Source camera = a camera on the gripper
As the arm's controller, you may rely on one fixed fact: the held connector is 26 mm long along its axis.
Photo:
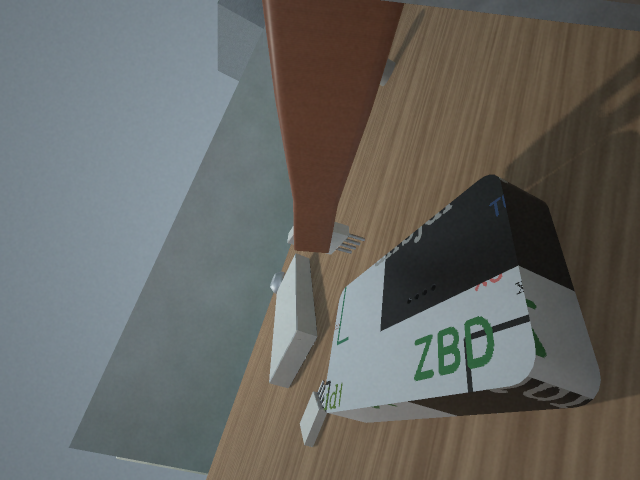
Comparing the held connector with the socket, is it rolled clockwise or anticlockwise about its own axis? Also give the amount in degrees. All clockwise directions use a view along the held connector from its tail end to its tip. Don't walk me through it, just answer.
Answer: 0°

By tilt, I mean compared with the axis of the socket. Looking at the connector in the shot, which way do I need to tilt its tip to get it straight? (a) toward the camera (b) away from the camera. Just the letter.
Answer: a

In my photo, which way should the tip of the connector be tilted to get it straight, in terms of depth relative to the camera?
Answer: Toward the camera

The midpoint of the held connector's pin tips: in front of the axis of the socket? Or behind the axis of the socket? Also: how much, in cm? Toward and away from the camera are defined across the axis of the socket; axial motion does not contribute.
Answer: Behind, 3.88 cm

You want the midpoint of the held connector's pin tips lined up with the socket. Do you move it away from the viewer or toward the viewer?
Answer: Toward

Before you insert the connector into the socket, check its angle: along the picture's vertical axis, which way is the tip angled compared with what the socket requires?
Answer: Up

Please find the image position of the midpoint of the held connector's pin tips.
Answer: [357, 246]

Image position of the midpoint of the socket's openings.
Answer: [420, 294]

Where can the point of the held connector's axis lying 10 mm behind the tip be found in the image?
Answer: [334, 239]

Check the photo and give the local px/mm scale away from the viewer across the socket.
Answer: 2.1

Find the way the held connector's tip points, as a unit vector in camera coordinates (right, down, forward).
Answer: [0.91, 0.26, 0.32]

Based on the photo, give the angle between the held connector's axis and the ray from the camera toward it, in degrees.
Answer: 66°

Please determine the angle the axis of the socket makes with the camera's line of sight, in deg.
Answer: 57°

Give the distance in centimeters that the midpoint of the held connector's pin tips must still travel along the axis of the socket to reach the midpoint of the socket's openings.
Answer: 0.85 cm

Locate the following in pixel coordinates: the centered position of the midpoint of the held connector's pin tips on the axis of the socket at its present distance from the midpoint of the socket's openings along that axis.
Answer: [394, 284]
